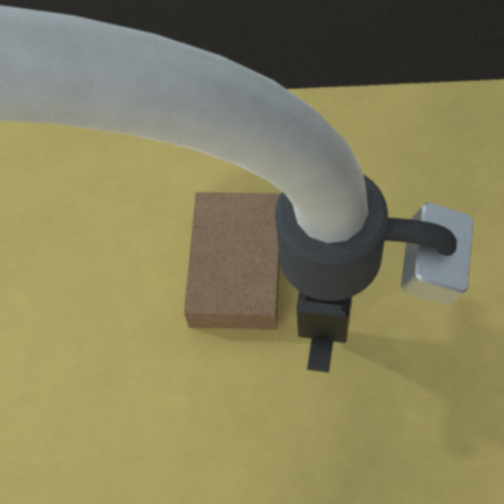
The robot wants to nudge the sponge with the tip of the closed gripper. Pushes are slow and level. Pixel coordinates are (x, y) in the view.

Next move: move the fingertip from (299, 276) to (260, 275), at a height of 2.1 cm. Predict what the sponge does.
It slides, and turns clockwise by about 10° (seen from above).
